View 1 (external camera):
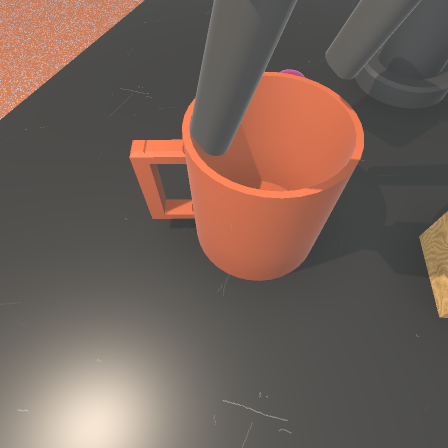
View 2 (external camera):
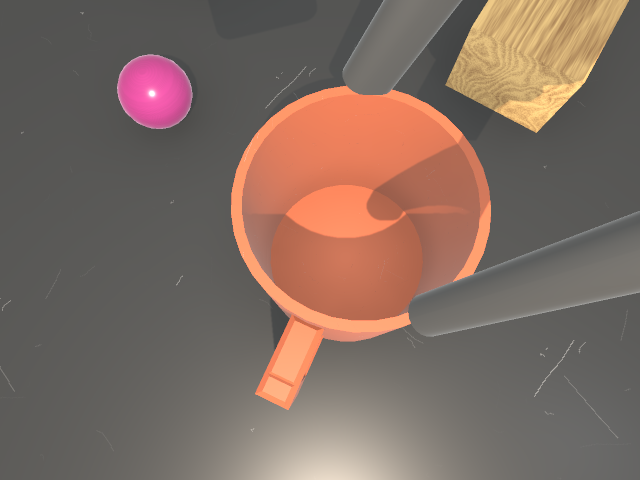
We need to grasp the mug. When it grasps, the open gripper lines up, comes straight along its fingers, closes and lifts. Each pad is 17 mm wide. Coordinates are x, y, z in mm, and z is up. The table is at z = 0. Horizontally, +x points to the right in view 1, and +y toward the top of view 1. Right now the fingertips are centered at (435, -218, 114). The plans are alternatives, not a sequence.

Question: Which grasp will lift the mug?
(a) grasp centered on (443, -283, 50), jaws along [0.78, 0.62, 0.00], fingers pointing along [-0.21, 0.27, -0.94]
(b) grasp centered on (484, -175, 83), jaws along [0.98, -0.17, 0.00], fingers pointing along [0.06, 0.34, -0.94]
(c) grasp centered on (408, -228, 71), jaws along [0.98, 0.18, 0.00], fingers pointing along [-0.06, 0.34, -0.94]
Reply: (c)

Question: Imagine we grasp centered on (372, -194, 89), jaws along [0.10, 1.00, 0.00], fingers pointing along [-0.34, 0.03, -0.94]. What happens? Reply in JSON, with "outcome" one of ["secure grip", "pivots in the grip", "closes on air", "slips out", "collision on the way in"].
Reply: {"outcome": "closes on air"}

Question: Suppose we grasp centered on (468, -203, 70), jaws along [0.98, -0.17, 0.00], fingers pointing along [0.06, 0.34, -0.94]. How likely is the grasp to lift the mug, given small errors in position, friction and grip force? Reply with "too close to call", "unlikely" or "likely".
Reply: likely

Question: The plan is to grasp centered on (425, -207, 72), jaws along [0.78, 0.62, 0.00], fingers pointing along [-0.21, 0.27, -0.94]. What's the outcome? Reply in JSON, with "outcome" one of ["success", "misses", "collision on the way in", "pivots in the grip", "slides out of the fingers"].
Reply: {"outcome": "collision on the way in"}
